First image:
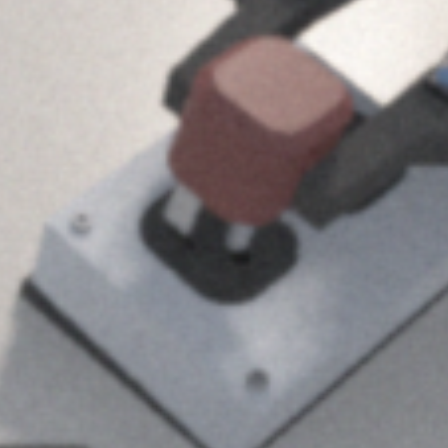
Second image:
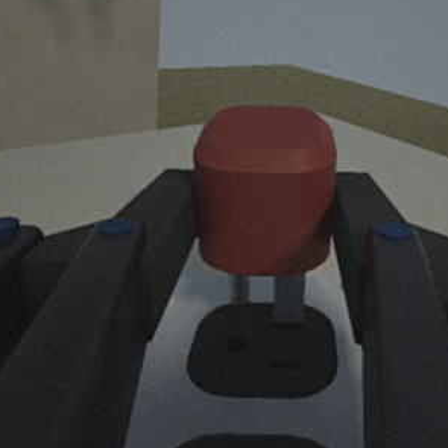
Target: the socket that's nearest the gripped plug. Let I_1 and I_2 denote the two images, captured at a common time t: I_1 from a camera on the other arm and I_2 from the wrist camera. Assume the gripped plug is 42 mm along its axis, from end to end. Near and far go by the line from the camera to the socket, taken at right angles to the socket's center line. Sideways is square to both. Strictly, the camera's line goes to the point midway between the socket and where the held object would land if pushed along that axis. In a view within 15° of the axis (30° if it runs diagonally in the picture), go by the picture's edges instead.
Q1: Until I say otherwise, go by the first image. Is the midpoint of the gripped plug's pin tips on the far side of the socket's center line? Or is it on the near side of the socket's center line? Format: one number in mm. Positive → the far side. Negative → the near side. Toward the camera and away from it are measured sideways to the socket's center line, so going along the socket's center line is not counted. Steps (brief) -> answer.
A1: The first image: leading end at [214, 225], socket at [219, 237]
The second image: leading end at [265, 299], socket at [264, 343]
Let g be the gap along the axis, d the offset away from the first image's camera, and s the offset to the right in the first image
s ≈ -1.8 mm
In the first image it looks 2.0 mm out along the axis: 0.61 g + 0.79 d = 2.0
In the second image it looks 9.0 mm out along the axis: 0.76 g - 0.6 d - 0.24 s = 9.0
Solving: g = 8.2 mm, d = -3.8 mm
Final answer: -3.8
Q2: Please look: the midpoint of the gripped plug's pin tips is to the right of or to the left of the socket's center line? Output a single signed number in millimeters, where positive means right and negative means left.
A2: -1.8
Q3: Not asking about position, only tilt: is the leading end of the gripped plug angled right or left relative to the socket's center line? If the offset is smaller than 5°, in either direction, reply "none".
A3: none
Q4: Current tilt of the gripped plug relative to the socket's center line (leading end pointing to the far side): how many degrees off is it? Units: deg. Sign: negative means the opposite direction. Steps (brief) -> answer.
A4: If it were straight, the gripped plug would be seen about 38° from end-on
It's seen about 44° from end-on
Its rear end leans 44 - 38 = 6° to the far side, so its leading end points to the near side
Final answer: -6
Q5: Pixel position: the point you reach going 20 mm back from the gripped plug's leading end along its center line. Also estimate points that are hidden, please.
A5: [243, 161]
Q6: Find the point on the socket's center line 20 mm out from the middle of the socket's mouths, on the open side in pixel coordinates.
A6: [241, 181]
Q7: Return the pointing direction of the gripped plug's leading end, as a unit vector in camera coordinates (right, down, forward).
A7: [-0.12, 0.59, 0.80]
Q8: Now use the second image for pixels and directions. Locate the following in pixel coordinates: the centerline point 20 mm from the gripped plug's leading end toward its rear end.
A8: [266, 224]
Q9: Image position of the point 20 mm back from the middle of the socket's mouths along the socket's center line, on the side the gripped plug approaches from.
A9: [264, 263]
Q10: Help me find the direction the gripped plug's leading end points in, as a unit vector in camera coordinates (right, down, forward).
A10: [-0.03, 0.92, 0.38]
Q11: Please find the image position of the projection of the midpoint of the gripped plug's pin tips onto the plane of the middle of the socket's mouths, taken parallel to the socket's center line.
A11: [265, 330]
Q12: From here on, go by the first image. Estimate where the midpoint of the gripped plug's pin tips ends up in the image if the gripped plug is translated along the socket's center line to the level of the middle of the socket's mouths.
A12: [205, 247]
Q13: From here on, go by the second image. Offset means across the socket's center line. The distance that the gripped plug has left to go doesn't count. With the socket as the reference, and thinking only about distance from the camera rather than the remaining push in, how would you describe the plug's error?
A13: Further from the camera than the target
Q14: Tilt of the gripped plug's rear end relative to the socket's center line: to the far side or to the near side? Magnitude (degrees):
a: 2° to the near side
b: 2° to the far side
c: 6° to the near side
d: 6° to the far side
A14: c
